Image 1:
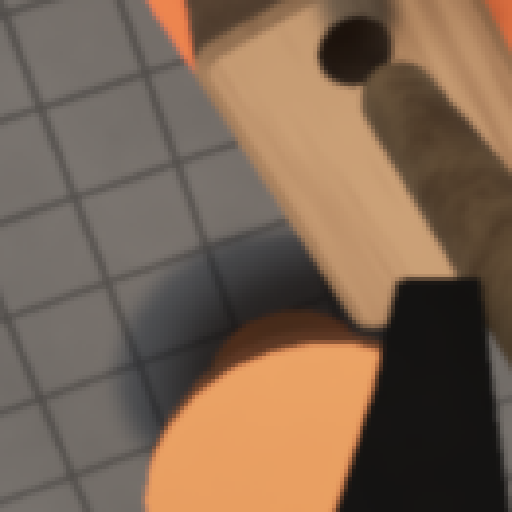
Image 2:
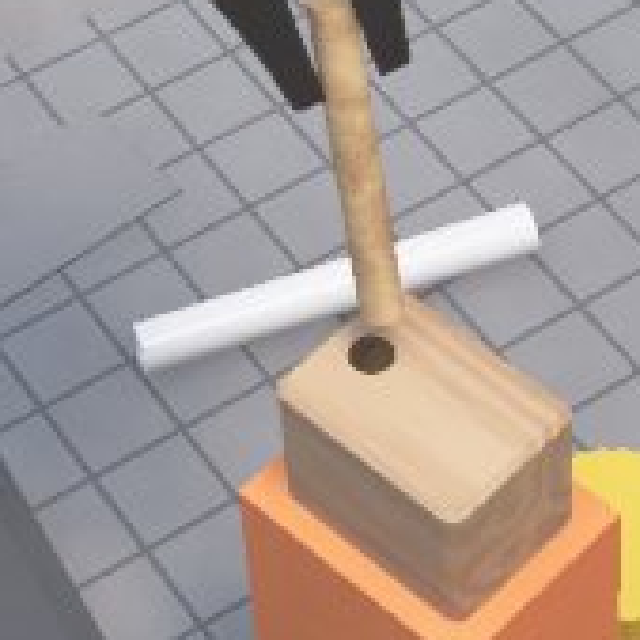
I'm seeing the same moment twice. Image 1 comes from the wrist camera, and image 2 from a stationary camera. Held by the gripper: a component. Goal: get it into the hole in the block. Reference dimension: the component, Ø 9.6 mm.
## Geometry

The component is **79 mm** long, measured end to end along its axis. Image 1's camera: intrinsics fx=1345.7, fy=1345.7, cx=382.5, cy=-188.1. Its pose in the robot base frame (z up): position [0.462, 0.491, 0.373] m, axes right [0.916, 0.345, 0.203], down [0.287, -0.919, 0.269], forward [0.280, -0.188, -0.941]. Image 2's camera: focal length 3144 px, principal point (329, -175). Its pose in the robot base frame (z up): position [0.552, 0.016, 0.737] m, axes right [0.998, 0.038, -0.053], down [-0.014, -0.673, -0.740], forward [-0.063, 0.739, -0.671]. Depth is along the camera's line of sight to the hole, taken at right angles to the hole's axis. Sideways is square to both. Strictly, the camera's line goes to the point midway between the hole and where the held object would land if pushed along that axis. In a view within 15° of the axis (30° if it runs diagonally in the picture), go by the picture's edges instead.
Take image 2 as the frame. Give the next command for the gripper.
Swing the component's back end 5° right and 12° toward the camera, pivoting on its tip. Shift the component 3 mm left and 1 mm toward the camera. Then guide it straight in.
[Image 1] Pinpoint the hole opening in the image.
(355, 51)
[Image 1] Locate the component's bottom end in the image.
(399, 99)
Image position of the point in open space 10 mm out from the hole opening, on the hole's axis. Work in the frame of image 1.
(370, 86)
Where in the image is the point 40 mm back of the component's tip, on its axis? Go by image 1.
(479, 213)
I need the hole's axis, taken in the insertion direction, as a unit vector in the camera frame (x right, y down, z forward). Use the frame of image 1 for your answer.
[-0.20, -0.27, 0.94]
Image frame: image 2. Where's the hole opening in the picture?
(371, 354)
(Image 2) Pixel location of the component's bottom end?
(382, 310)
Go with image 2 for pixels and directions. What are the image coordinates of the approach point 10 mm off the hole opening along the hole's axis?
(369, 324)
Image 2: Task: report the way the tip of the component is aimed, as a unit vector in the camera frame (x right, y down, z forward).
[0.14, 0.85, 0.51]
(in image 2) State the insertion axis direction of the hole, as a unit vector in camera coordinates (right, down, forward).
[0.05, 0.74, 0.67]
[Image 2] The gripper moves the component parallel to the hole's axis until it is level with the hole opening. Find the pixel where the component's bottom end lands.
(385, 351)
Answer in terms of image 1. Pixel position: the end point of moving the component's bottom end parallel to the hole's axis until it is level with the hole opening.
(377, 51)
